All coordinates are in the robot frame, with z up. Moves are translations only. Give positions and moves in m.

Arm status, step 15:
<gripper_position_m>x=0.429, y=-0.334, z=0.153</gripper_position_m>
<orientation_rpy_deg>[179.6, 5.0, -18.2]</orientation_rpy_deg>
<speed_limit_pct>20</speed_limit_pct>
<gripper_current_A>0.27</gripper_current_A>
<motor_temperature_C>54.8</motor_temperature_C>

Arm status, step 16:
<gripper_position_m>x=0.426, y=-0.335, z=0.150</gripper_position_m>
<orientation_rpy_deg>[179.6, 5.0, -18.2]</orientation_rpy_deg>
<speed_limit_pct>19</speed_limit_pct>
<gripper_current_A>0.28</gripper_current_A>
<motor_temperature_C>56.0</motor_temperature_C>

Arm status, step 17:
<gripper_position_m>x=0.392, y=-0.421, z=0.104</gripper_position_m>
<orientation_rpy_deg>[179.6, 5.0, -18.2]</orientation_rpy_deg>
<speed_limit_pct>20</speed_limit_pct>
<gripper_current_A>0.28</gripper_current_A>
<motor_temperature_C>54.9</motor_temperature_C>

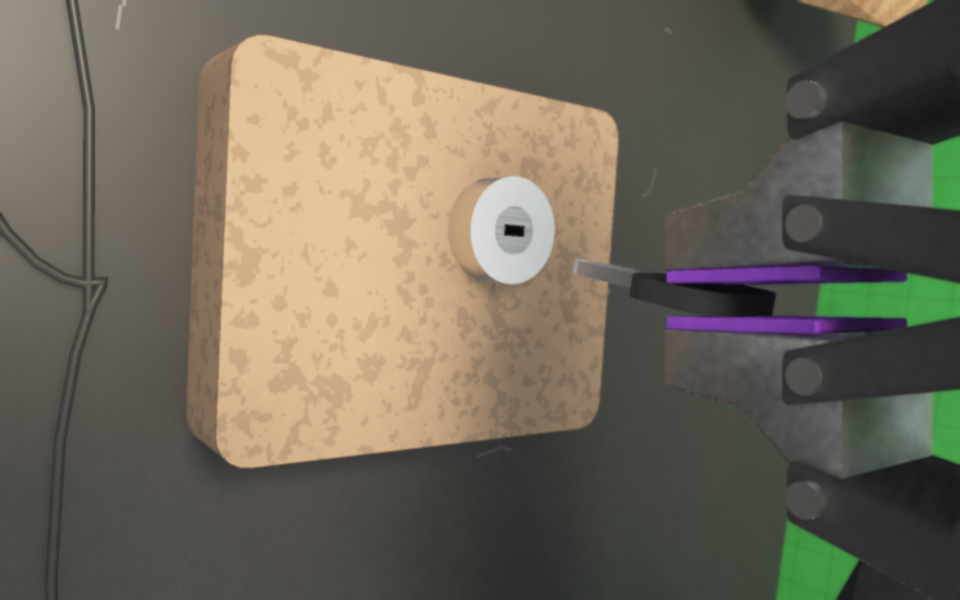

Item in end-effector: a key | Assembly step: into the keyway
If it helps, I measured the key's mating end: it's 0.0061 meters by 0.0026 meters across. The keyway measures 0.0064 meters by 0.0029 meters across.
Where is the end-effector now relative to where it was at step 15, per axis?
x=-0.037, y=-0.087, z=-0.049
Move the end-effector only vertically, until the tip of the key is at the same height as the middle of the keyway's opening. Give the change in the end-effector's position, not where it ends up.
x=0.000, y=0.000, z=-0.043
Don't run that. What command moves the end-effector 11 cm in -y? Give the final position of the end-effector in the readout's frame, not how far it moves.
x=0.392, y=-0.531, z=0.104
